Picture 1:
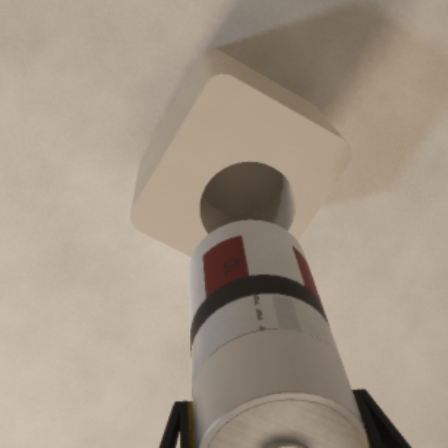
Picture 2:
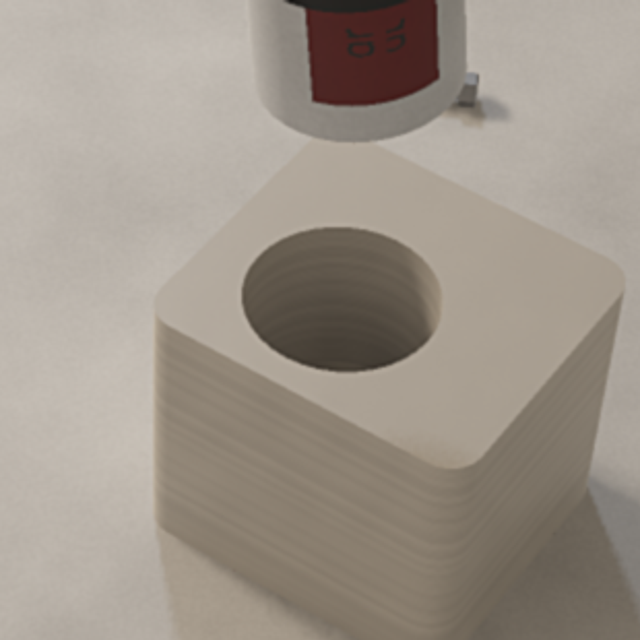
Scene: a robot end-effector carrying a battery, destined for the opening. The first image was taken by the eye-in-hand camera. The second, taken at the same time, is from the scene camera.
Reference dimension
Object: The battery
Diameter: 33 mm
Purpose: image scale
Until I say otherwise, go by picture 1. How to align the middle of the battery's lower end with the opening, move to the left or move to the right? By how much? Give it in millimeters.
4.9 mm right
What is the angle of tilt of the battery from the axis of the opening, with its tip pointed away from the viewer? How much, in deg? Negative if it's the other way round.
-6
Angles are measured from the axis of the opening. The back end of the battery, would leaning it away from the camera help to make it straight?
No
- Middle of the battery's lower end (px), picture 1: (247, 271)
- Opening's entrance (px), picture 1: (248, 207)
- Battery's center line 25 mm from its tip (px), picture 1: (258, 332)
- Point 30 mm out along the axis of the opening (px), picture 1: (259, 247)
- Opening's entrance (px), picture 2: (342, 298)
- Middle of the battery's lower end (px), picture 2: (359, 71)
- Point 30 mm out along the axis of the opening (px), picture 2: (353, 163)
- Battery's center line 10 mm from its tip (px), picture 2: (356, 20)
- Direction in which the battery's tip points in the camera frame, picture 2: [0.06, 0.62, 0.78]
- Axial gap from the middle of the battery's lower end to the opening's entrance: 44.5 mm
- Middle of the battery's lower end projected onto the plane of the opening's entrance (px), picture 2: (343, 276)
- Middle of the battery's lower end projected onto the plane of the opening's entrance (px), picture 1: (233, 208)
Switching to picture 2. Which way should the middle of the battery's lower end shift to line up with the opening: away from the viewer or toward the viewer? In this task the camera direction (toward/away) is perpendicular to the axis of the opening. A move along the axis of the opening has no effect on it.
Toward
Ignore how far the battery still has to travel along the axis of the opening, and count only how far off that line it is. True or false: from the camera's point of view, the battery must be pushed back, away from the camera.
False
